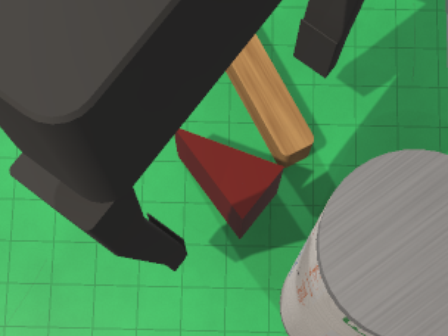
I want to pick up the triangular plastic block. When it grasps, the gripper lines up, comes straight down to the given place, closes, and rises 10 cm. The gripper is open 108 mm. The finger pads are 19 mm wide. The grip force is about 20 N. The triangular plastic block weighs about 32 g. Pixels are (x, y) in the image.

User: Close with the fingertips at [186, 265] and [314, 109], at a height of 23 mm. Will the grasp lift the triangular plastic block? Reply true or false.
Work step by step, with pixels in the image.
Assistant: Way in: clear.
The fingers overlap it by 12 mm from their tips.
Width at the pads: 33 mm
Once gripped, the pads press on it about 5° from head-on.
Weight: about 32 g
Center of mass: [232, 184], 13 mm horizontally from the middle of where it's gripped
The pads can hold that.
Answer: true
